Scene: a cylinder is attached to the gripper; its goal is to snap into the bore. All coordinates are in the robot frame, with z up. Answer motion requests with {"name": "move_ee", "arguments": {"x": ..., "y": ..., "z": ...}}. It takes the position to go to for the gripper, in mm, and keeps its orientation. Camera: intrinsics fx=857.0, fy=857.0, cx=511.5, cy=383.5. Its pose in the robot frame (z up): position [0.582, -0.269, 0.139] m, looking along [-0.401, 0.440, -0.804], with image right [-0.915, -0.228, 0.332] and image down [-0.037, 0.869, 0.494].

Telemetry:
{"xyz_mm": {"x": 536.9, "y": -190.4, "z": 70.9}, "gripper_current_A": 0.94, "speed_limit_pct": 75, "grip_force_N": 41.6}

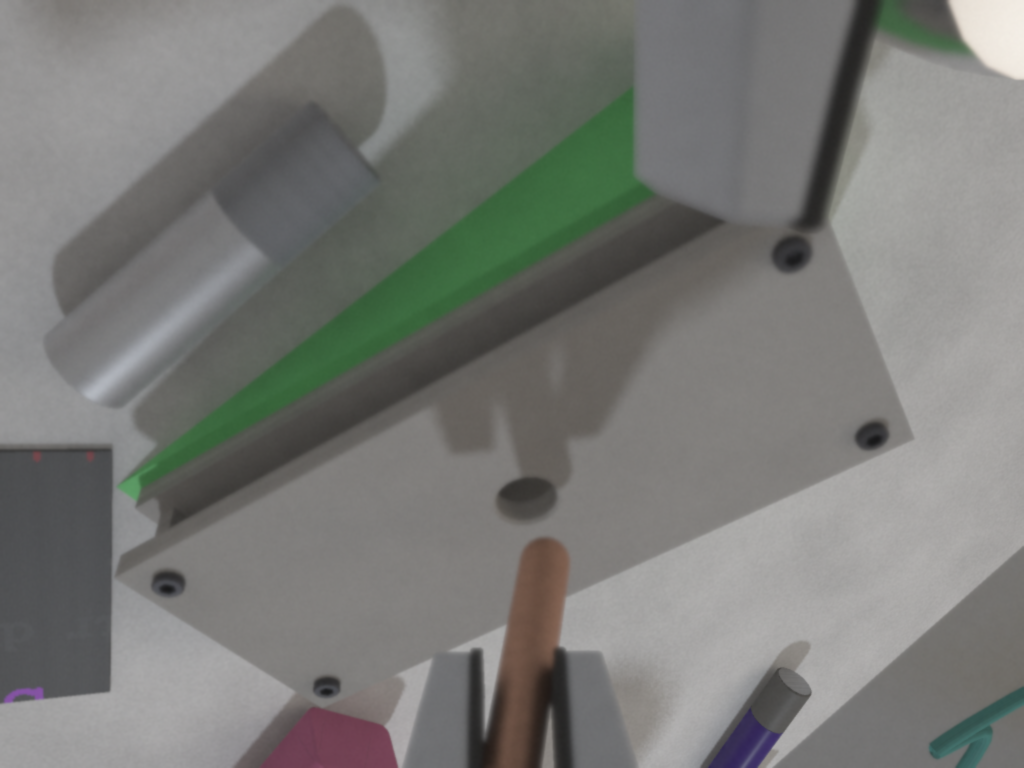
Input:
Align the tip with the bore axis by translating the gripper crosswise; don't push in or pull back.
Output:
{"name": "move_ee", "arguments": {"x": 539.4, "y": -191.4, "z": 70.6}}
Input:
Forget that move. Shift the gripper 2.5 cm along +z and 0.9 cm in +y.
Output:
{"name": "move_ee", "arguments": {"x": 536.9, "y": -181.4, "z": 95.9}}
